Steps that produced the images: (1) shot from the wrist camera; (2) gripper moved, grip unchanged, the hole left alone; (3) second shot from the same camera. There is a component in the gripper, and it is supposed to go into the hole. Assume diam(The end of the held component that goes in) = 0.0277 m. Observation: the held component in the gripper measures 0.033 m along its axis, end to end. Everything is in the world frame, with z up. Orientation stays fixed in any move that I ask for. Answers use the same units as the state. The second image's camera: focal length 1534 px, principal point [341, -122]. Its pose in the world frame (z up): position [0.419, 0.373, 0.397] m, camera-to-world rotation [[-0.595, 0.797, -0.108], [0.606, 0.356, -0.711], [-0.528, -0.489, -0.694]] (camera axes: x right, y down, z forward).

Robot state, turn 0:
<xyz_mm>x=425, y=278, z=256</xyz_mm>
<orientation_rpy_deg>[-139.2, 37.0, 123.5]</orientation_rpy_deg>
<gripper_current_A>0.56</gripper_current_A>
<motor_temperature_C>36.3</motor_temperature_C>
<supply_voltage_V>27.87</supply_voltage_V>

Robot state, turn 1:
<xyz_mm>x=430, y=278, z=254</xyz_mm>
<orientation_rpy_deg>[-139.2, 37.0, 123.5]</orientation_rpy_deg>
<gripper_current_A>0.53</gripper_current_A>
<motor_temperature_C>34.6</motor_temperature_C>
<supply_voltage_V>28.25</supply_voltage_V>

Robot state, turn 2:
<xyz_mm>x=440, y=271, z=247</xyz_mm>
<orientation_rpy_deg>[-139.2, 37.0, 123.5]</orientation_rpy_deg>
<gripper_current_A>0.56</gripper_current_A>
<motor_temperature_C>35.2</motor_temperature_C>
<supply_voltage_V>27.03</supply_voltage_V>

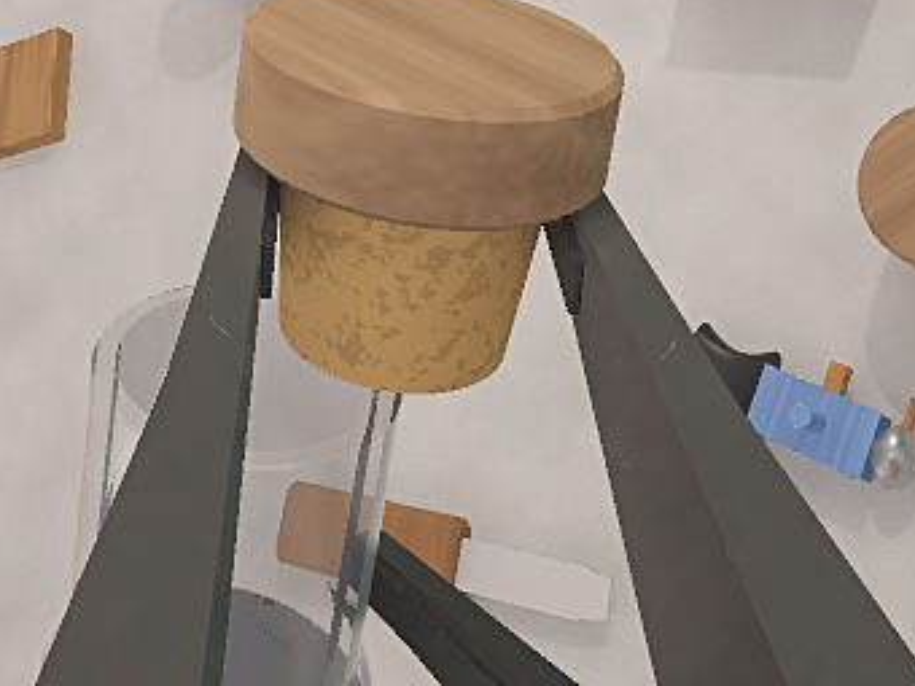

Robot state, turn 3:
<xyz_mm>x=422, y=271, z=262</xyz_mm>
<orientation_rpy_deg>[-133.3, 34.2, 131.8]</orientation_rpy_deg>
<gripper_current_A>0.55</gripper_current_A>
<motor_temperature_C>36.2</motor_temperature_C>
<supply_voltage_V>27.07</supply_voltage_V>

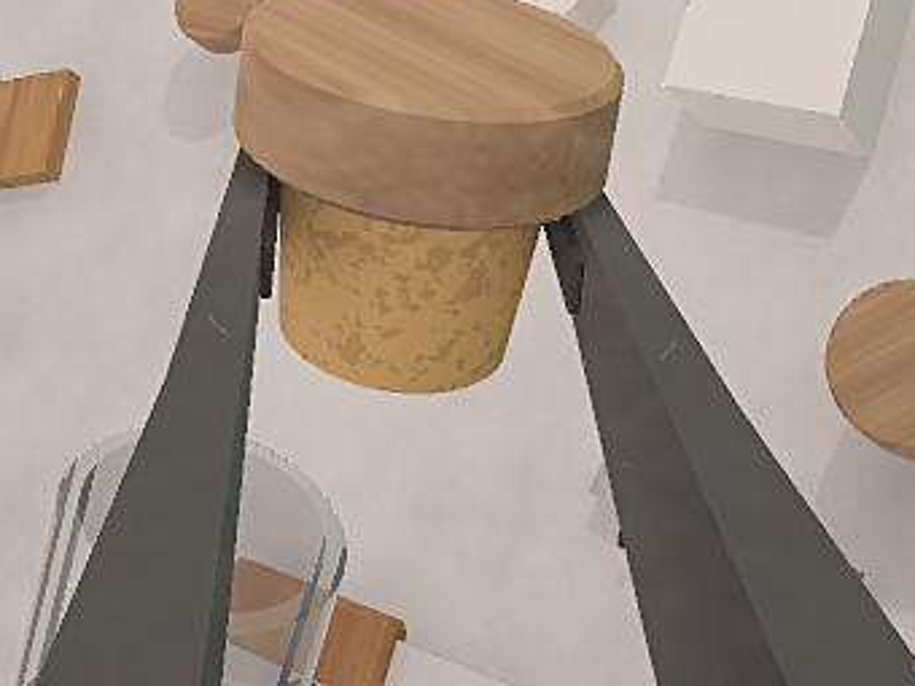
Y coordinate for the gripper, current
271
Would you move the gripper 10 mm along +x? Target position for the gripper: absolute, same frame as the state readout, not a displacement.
x=432, y=271, z=262
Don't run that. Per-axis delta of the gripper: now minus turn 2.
x=-18, y=0, z=15
